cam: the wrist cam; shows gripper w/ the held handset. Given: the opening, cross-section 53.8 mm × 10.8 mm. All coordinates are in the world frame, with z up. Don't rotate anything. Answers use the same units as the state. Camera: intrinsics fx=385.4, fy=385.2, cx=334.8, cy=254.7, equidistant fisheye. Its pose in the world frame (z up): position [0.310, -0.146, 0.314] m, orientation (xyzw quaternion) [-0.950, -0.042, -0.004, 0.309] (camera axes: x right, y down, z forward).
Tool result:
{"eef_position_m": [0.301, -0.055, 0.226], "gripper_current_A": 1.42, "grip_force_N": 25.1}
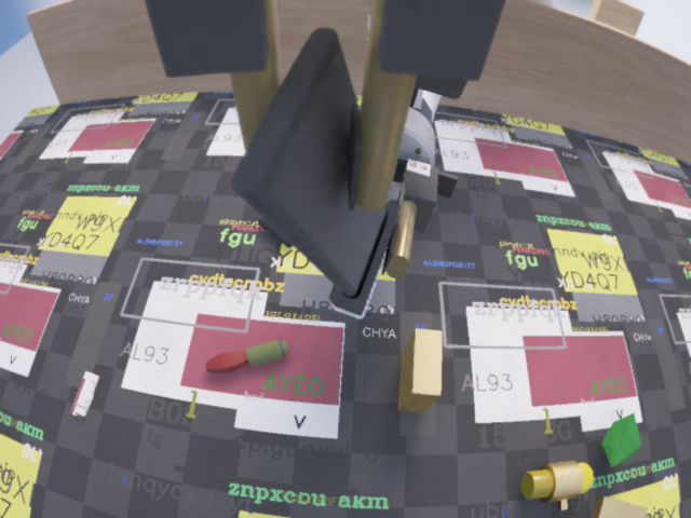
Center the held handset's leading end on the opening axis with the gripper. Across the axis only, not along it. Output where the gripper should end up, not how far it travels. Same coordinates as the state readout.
[0.301, -0.054, 0.227]
